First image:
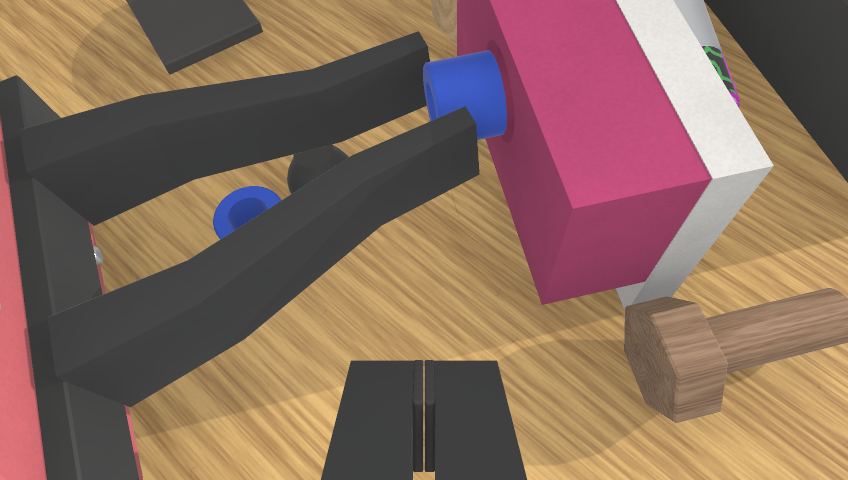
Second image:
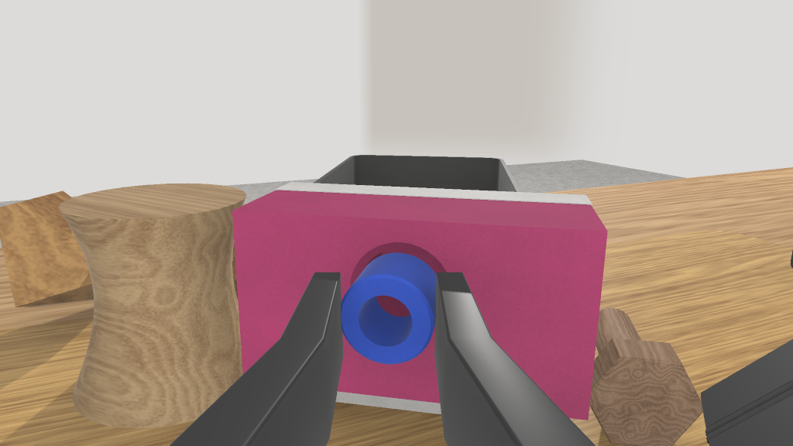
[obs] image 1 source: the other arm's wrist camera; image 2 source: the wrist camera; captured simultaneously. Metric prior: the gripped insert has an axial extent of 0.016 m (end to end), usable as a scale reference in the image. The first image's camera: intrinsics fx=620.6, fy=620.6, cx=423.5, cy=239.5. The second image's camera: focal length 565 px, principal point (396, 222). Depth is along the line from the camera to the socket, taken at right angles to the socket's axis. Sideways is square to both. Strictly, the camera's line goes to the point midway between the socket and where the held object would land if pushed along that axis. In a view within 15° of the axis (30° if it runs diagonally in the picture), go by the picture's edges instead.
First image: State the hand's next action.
It's lined up and straight, so push it straight in.
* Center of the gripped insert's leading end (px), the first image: (494, 93)
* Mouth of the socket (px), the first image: (499, 92)
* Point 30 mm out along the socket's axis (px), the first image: (376, 117)
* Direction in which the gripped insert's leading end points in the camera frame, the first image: [0.98, -0.21, 0.06]
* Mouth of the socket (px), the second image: (400, 292)
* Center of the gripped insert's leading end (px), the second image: (399, 294)
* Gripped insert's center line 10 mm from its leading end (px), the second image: (390, 310)
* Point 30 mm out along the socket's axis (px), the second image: (369, 350)
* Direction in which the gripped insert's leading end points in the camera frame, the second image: [0.19, -0.24, 0.95]
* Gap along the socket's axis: 1.1 mm
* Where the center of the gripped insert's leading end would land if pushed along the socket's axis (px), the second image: (400, 292)
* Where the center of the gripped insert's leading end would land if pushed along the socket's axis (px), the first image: (499, 92)
